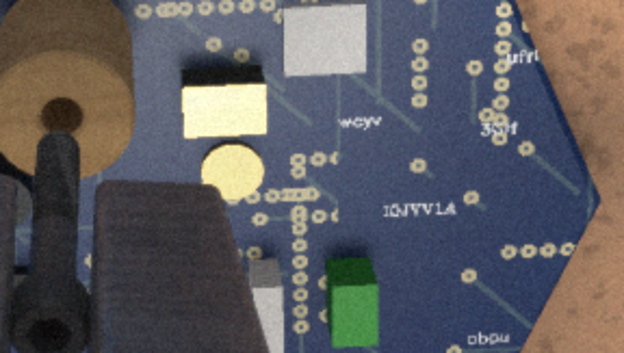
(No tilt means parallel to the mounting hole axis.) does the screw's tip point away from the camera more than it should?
no
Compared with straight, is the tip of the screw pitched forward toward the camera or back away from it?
The tip is pitched forward toward the camera.
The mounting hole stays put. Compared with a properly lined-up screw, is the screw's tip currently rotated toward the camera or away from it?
The tip is rotated 3° toward the camera.
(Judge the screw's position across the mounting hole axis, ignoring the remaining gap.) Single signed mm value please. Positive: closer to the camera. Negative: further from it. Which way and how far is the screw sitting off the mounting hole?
3.6
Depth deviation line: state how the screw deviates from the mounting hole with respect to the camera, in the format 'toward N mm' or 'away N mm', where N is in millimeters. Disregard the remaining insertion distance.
toward 3.6 mm
